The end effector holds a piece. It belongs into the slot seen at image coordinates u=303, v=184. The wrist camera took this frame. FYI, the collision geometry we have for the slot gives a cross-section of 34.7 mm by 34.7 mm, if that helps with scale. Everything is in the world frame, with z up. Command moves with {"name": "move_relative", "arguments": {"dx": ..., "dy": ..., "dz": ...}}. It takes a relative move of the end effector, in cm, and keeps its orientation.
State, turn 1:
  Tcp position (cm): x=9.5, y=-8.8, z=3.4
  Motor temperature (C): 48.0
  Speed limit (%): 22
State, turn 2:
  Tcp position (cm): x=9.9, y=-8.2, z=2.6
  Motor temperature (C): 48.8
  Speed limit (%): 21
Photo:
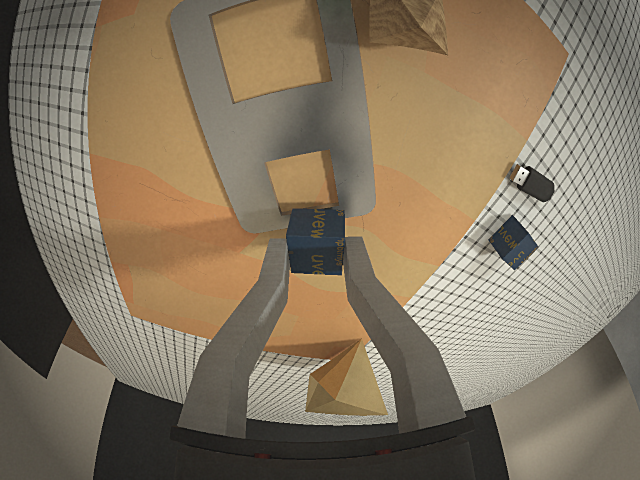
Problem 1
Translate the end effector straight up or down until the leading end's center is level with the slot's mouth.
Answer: {"name": "move_relative", "arguments": {"dx": 0.0, "dy": 0.0, "dz": -0.4}}

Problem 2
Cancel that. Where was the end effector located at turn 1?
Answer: x=9.5, y=-8.8, z=3.4

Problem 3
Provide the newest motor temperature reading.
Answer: 48.8 C

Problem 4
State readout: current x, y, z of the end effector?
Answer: x=9.9, y=-8.2, z=2.6

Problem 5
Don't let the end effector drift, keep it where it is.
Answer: {"name": "move_relative", "arguments": {"dx": 0.0, "dy": 0.0, "dz": 0.0}}
